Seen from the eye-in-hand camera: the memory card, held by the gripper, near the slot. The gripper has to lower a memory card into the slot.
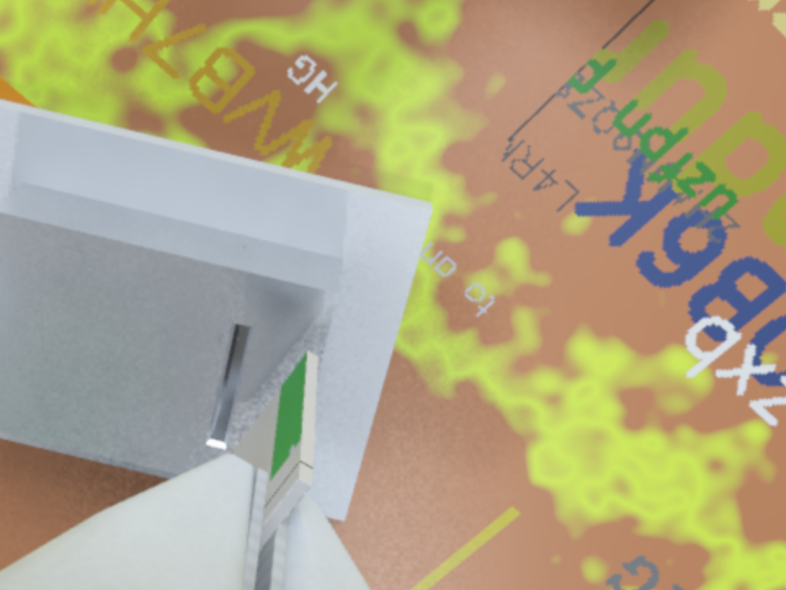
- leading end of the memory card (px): x=274, y=404
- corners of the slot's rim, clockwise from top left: x=234, y=326, x=249, y=329, x=223, y=445, x=209, y=441
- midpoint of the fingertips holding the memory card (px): x=258, y=497
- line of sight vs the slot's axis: 35 degrees
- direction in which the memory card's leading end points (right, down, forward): [0.00, -0.25, 0.97]
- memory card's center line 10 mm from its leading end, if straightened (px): x=265, y=442
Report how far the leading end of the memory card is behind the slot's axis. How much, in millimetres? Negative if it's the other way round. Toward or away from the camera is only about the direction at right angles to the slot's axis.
-3
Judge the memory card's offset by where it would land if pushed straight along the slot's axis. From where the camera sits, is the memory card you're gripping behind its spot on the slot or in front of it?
In front
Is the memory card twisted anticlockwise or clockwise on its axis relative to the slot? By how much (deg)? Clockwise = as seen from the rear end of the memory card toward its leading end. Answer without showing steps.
21 degrees clockwise
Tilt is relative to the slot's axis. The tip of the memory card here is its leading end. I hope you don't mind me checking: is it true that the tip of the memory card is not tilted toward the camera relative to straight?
Yes
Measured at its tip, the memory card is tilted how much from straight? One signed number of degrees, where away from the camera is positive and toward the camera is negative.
+2°
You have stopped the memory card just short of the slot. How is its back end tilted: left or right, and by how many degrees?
Right, 3°
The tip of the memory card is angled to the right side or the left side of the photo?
It is angled to the left side.
